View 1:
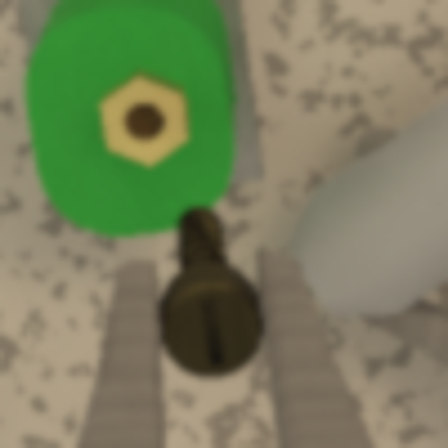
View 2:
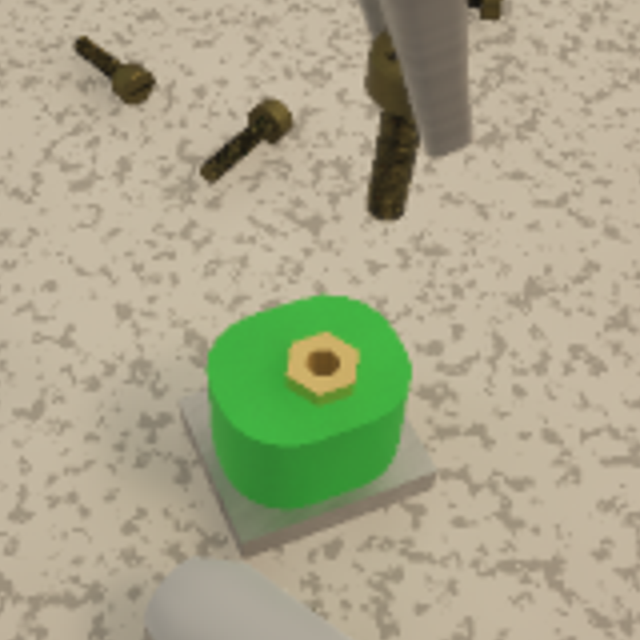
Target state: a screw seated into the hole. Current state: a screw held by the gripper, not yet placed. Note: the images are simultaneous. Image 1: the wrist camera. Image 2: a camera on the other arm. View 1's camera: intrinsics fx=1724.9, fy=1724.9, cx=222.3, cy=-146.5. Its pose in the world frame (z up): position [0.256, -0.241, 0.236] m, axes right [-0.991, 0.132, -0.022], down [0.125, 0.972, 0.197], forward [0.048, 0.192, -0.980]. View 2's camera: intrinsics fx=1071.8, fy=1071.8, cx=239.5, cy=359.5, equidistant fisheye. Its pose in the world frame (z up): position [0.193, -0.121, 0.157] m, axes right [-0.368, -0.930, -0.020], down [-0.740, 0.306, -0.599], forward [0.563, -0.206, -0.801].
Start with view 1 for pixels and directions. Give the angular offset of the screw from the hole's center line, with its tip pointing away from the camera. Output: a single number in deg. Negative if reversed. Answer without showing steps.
2
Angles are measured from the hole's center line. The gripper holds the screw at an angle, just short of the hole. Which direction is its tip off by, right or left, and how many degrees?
Left, 5 degrees
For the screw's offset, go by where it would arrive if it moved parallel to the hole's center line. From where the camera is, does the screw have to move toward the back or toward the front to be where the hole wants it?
back
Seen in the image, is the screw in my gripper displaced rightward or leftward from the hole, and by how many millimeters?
Rightward, 7.9 mm
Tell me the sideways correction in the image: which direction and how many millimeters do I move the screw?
Left, 7.9 mm
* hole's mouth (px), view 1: [144, 121]
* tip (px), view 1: [199, 226]
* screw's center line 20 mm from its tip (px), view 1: [209, 309]
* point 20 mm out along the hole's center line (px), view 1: [133, 181]
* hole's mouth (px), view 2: [322, 362]
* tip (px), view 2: [385, 207]
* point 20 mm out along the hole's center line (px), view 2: [328, 276]
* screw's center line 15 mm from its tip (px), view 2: [402, 119]
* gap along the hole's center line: 41.0 mm
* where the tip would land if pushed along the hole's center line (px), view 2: [361, 402]
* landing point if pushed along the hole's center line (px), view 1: [210, 96]
